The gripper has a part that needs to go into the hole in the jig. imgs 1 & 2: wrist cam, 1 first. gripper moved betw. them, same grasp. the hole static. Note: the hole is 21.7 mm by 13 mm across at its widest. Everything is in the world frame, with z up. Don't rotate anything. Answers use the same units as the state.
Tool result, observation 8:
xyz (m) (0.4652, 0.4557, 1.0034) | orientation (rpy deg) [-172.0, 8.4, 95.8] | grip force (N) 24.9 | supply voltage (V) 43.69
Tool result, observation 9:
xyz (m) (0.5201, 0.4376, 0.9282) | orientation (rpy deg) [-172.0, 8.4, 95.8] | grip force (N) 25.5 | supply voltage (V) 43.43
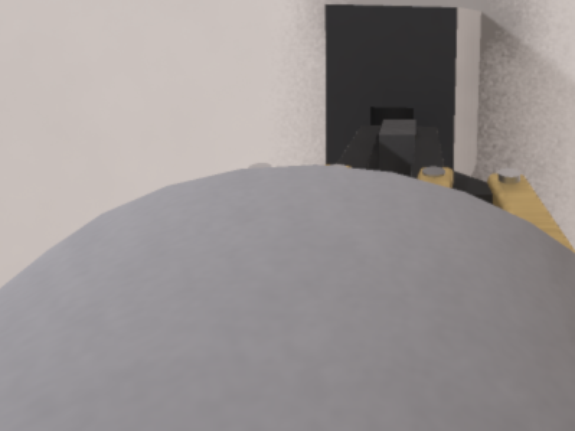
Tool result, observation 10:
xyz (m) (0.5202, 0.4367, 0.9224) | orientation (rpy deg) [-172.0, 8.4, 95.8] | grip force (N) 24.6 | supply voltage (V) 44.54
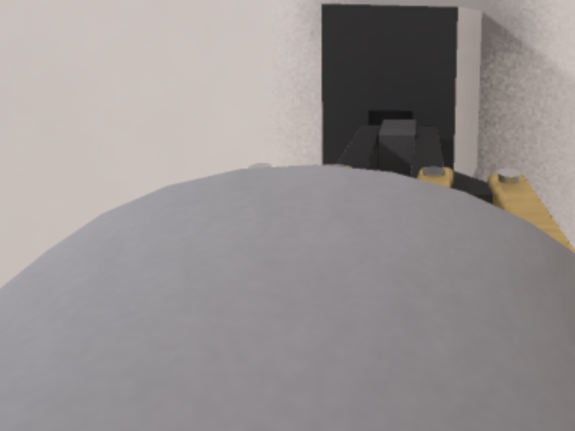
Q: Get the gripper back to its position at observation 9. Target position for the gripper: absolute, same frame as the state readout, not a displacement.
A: (0.5201, 0.4376, 0.9282)
